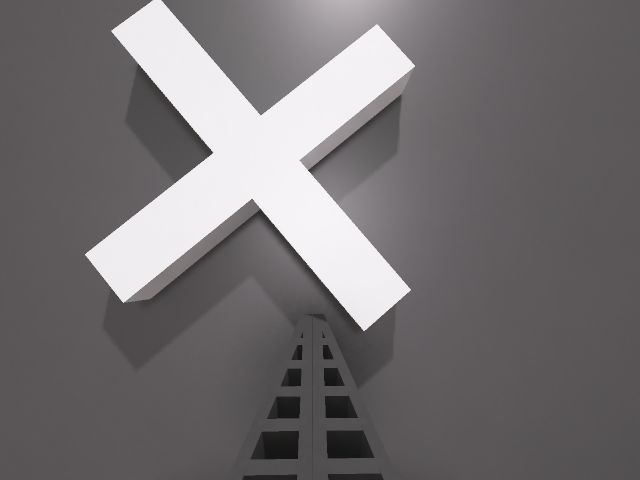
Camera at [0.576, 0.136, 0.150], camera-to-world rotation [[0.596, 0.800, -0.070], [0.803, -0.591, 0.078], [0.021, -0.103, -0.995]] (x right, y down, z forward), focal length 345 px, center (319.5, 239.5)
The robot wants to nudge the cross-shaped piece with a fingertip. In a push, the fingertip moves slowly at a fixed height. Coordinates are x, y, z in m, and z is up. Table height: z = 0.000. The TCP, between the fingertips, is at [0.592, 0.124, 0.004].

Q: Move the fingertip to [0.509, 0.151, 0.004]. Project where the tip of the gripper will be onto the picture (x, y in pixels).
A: [250, 132]

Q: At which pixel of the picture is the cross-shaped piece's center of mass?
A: [260, 165]

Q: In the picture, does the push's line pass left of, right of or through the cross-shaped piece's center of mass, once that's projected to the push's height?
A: Through it

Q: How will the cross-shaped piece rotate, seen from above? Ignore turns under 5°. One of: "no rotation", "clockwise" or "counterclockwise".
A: no rotation
